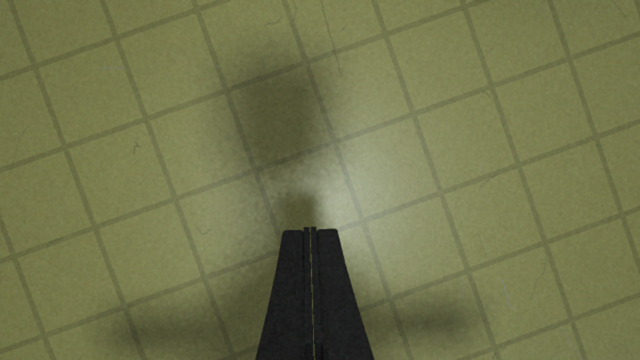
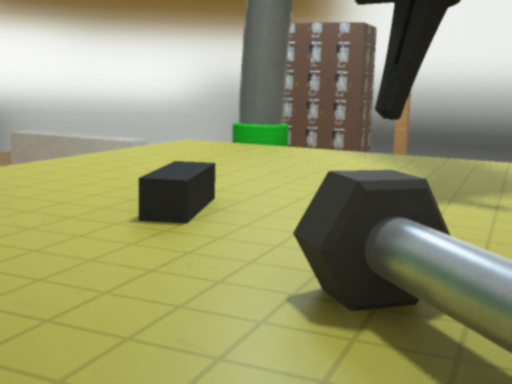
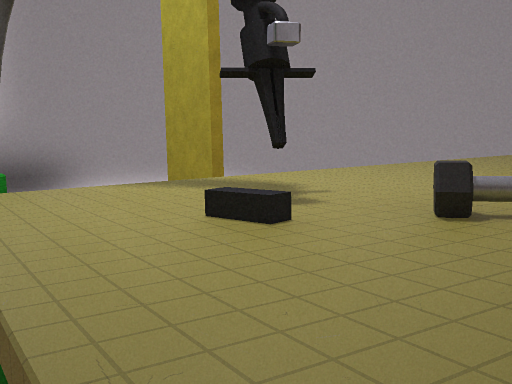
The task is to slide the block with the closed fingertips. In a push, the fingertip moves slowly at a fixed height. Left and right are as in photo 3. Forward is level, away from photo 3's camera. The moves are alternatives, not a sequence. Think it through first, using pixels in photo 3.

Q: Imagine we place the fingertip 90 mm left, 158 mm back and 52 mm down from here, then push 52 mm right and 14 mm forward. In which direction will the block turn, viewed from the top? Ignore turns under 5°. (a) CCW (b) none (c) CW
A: Center of mass: (246, 204)
Path: (193, 208) to (248, 205)
Looking along the push, its line passes 6 mm left of the center of mass.
Pushing on the left turns it clockwise.
Answer: c

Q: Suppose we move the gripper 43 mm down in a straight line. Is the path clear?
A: Path of the gripper's tip: (279, 146) to (280, 180)
Height above the table: 64 mm to 21 mm
Nothing is in the way.
Answer: Yes

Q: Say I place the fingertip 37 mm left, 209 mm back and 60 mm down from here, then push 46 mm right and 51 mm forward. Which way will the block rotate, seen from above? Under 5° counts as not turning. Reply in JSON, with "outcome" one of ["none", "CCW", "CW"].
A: Center of mass: (246, 204)
Path: (249, 224) to (297, 213)
Looking along the push, its line passes 42 mm right of the center of mass.
Pushing on the right turns it counterclockwise.
Answer: {"outcome": "CCW"}

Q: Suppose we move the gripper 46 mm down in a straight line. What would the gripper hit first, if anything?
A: Path of the gripper's tip: (279, 146) to (280, 183)
Height above the table: 64 mm to 18 mm
Nothing is in the way.
Answer: Nothing

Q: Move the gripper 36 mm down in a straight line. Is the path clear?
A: Path of the gripper's tip: (279, 146) to (280, 175)
Height above the table: 64 mm to 28 mm
Nothing is in the way.
Answer: Yes.
